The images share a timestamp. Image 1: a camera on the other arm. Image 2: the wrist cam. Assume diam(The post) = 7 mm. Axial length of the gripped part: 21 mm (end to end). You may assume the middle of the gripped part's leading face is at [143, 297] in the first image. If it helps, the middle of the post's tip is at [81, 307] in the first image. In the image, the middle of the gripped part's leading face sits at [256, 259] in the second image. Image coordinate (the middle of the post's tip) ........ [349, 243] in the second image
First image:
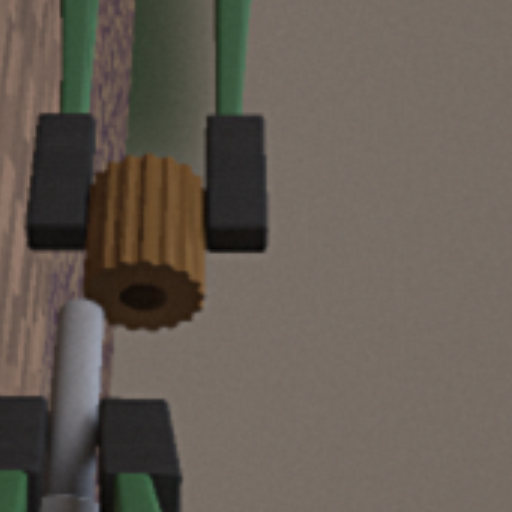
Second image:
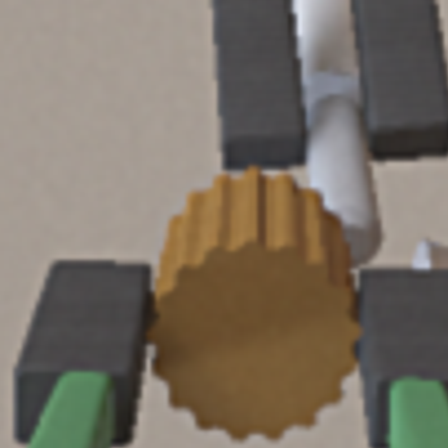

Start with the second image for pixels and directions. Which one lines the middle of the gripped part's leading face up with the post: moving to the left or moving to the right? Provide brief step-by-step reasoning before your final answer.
Leading end at [256, 259], post at [349, 243]
Gap along the axis ≈ 2.6 mm
Pushed straight on, it lands at [256, 248]
Its miss has a component of 93.4 px to the left
Scale that way ≈ 9.86 px/mm
Offset = 93.4 / 9.86 = 9.5 mm
=> Right
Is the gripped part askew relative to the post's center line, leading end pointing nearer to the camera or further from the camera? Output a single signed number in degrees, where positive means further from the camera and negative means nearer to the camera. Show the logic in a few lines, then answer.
Leading end at [256, 259]
20 mm back along its center line: [254, 336]
If it were straight, that would be at [256, 354]
The difference has a component of 17.9 px nearer to the camera
At about 10.16 px/mm, that's 17.9 / 10.16 = 1.8 mm
Its tail end leans asin(1.8 / 20) = 5° that way, so its leading end points further from the camera
=> +5
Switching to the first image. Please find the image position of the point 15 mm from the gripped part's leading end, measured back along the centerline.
[146, 222]
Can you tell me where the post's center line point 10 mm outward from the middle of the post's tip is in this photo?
[84, 259]
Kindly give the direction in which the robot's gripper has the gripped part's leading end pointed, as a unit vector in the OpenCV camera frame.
[-0.05, 0.78, -0.62]
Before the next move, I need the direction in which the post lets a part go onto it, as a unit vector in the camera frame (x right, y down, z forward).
[-0.04, 0.72, -0.69]
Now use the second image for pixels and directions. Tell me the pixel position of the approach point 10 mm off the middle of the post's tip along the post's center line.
[354, 287]
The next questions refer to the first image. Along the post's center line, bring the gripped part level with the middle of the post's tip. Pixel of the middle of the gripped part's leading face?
[143, 310]
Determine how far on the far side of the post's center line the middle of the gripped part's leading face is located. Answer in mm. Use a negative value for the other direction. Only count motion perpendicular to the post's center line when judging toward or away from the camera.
0.0
